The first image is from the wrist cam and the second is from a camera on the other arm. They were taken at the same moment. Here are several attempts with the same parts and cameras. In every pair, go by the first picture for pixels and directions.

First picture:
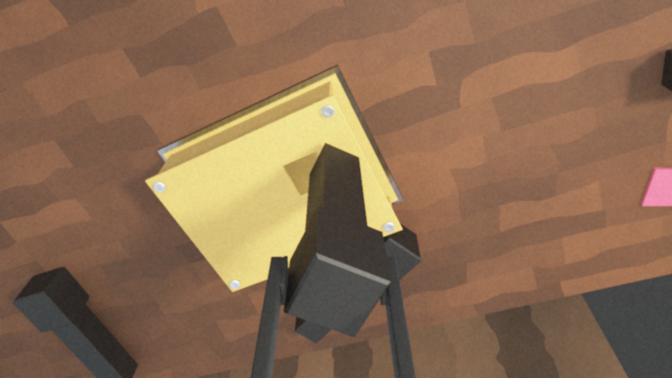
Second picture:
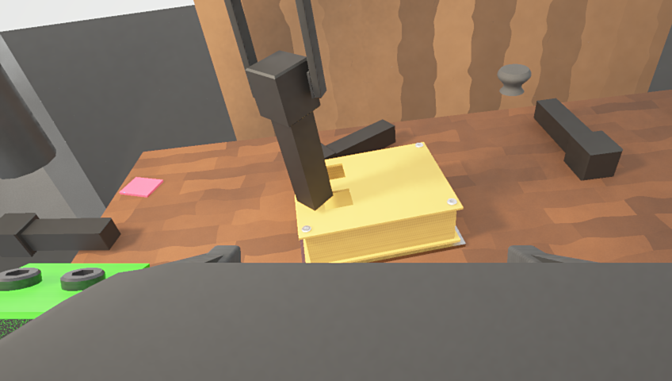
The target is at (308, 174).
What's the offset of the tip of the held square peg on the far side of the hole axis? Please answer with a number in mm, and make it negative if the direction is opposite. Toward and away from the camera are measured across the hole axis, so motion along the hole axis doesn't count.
-9
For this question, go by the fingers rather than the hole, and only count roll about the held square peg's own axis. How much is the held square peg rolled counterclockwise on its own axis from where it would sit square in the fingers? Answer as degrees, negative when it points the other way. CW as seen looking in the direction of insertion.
-25
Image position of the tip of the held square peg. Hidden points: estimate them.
(334, 164)
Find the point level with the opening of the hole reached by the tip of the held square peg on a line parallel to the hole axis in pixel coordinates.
(334, 160)
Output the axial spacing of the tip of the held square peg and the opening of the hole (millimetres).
4 mm

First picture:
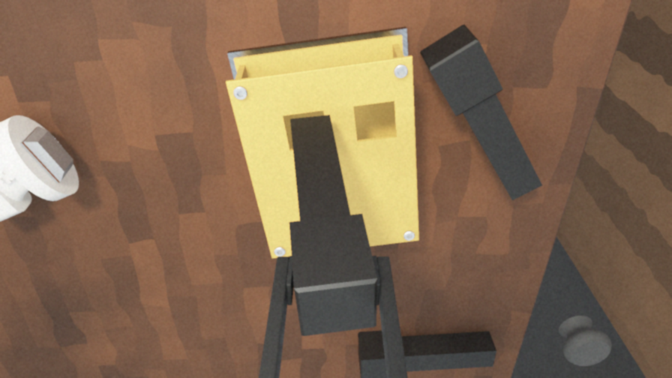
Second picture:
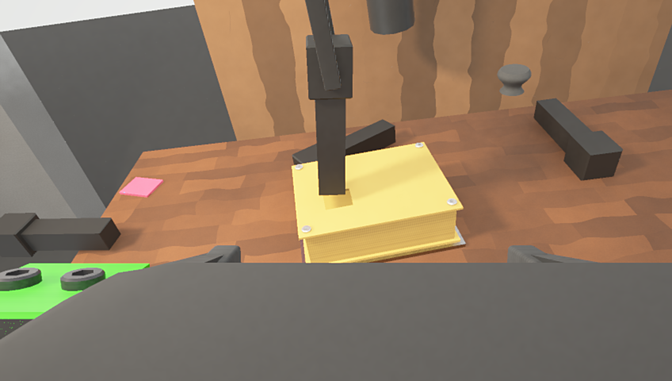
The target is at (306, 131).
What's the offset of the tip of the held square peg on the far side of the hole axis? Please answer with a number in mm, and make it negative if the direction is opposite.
-3
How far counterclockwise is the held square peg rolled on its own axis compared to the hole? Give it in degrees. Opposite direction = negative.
-4
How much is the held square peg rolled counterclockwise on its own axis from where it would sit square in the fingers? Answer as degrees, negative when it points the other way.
3
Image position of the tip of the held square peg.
(311, 132)
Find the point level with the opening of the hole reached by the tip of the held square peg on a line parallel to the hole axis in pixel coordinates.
(311, 125)
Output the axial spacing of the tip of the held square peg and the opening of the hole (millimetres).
8 mm
